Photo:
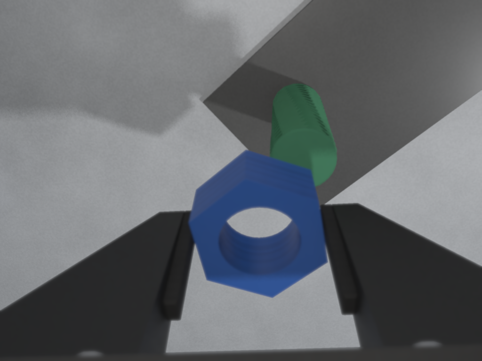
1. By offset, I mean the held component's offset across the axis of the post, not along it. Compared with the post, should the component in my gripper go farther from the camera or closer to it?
It should go closer to the camera.
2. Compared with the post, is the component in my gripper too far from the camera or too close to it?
It's too far from the camera.
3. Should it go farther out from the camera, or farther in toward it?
Farther in toward the camera, 8 mm.
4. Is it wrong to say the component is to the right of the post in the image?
Yes
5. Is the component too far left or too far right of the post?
left
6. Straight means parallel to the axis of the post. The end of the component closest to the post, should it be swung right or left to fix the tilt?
It should be swung right.
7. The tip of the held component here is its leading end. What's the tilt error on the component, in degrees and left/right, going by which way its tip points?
3° left
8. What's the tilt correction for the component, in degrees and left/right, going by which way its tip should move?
3° right
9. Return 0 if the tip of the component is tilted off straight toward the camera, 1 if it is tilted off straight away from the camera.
0
